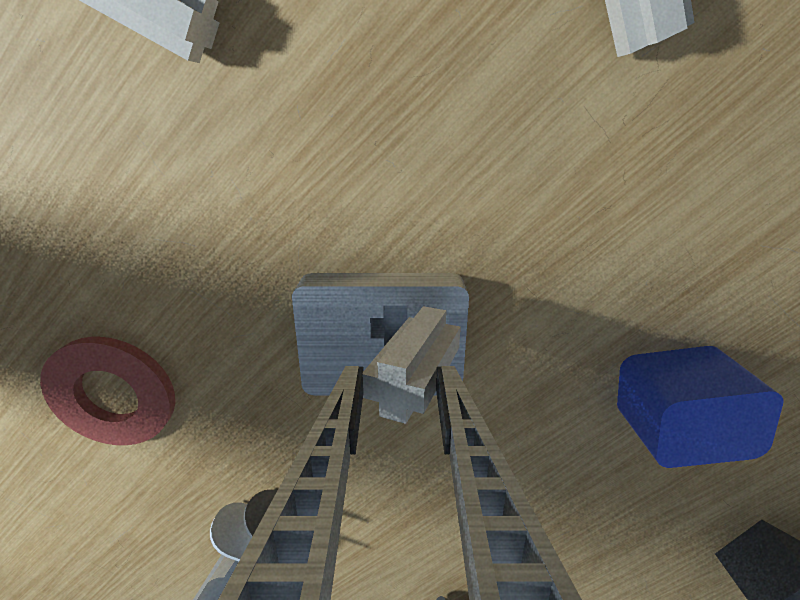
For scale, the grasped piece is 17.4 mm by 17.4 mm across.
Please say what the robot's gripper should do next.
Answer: Swing the grasped piece's back end 22° right, pivoting on its leading end. Move the grasped piece 13.0 mm left and 4.5 mm to the far side. Then guide it straight in.

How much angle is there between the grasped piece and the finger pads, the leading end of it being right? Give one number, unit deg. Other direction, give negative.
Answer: 22
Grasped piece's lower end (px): (433, 332)
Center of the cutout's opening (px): (395, 328)
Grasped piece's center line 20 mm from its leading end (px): (412, 364)
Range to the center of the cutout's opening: 15.3 cm
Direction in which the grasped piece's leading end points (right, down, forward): [0.38, -0.40, 0.84]
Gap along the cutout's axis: 12.9 mm
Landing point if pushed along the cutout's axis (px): (431, 314)
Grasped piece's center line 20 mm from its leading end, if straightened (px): (439, 365)
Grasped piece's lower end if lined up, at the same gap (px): (395, 346)
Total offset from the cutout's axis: 13.7 mm
